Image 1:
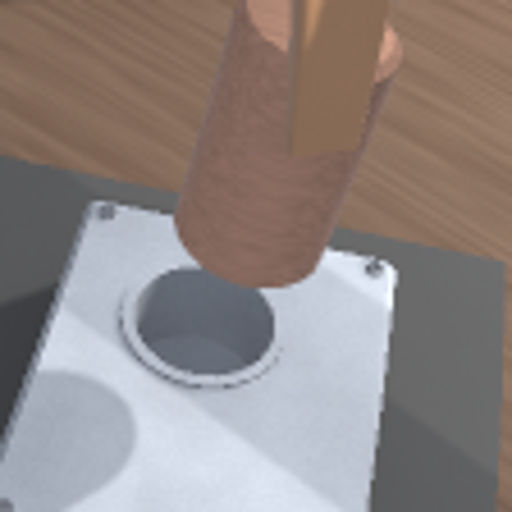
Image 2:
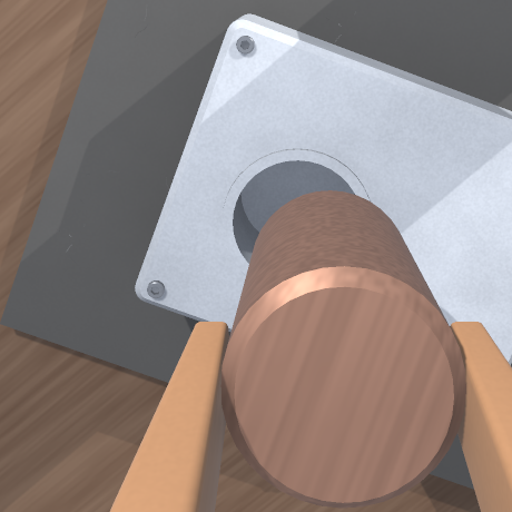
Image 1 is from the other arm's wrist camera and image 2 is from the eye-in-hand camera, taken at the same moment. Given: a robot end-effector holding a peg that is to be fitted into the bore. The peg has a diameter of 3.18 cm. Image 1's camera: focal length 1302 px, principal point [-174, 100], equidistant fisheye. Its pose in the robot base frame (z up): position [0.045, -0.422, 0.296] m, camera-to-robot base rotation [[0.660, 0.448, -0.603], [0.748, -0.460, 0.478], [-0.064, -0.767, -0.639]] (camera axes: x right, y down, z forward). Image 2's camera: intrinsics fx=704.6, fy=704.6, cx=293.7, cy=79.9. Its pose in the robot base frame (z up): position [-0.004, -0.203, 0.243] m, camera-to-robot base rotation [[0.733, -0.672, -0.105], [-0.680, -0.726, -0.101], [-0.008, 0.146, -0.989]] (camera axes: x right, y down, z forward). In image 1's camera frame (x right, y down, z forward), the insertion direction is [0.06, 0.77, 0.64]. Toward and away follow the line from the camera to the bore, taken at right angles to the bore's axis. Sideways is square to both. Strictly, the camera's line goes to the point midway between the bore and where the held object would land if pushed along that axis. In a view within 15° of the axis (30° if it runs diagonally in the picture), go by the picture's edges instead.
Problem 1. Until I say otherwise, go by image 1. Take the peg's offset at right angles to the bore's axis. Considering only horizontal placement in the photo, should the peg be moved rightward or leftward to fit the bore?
It should be moved leftward.
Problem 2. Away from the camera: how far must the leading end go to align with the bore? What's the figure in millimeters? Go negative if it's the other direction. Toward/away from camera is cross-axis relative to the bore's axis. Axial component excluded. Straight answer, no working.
5.2
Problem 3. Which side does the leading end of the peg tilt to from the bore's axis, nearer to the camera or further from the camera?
Nearer
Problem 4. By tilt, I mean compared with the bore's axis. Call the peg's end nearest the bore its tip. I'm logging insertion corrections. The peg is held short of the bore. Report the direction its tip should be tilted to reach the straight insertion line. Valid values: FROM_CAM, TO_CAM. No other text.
FROM_CAM
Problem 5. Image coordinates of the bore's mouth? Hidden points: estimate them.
[205, 319]
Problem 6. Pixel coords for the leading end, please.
[246, 238]
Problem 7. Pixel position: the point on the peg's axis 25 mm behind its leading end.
[279, 145]
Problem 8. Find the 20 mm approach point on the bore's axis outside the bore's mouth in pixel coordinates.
[218, 258]
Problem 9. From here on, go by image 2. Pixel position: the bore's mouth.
[297, 223]
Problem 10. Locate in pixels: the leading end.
[329, 266]
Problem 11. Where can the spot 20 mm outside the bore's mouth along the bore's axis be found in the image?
[297, 254]
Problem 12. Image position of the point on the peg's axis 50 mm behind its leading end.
[342, 378]
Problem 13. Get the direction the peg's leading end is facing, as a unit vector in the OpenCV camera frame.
[0.02, -0.04, 1.00]
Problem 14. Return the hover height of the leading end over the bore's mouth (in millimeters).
32.8 mm
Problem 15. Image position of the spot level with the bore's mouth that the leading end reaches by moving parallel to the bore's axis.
[323, 212]
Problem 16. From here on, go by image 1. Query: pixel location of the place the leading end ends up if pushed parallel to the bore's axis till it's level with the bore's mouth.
[222, 341]
